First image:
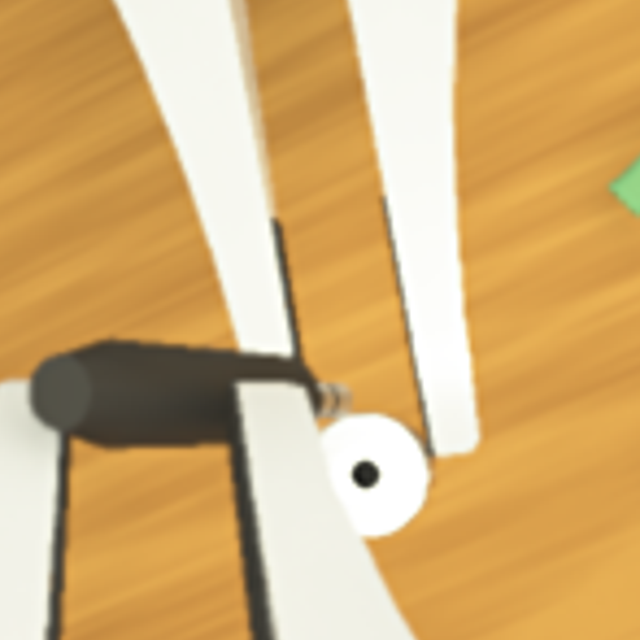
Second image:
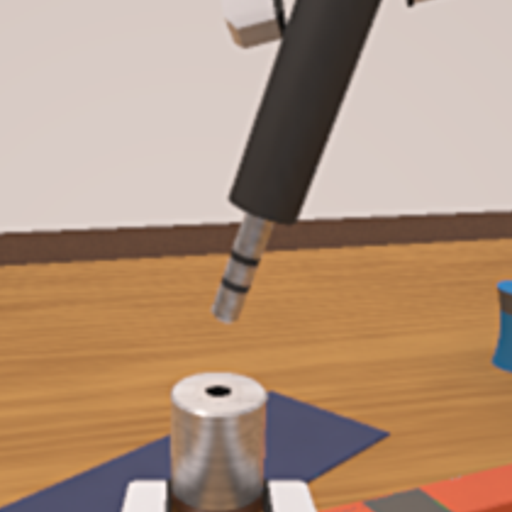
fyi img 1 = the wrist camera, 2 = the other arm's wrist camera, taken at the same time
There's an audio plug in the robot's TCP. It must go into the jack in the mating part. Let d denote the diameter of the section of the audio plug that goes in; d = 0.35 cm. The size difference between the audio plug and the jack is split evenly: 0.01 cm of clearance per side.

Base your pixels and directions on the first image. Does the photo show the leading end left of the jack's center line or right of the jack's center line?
left

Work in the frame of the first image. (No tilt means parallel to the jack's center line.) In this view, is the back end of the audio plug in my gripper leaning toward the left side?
Yes

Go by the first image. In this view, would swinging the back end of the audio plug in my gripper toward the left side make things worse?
Yes

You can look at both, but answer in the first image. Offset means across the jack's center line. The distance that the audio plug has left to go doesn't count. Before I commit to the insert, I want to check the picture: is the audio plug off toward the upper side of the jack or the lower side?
It's off toward the upper side in the picture.

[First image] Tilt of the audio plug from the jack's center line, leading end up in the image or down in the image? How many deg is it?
0 deg

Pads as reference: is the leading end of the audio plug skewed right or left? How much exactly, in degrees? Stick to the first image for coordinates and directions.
32 deg right
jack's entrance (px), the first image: (365, 474)
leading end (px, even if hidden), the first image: (339, 400)
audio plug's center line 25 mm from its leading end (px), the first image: (224, 397)
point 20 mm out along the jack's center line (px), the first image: (349, 480)
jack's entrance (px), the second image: (218, 391)
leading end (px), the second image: (223, 318)
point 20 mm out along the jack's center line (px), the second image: (220, 250)
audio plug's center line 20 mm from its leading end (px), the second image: (280, 159)
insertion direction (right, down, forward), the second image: [0.00, 0.91, 0.41]
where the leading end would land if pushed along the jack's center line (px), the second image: (221, 418)
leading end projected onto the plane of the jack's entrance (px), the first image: (351, 403)
